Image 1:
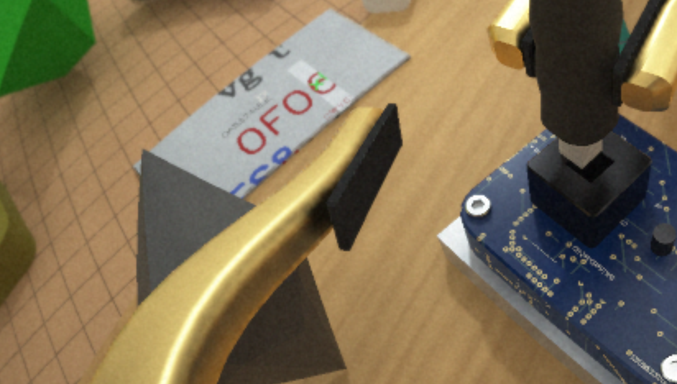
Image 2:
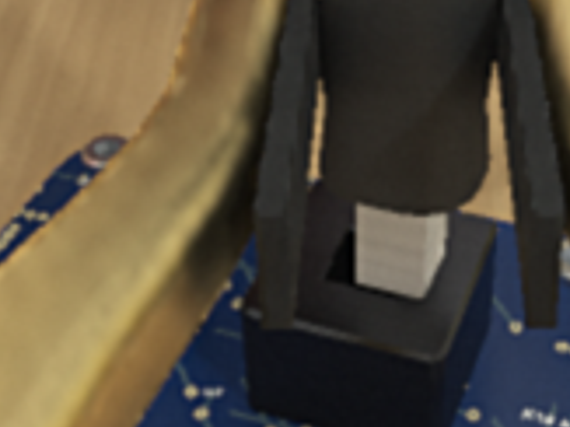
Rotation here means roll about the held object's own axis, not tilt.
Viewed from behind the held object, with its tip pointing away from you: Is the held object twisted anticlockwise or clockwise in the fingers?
clockwise
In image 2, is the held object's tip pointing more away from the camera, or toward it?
away
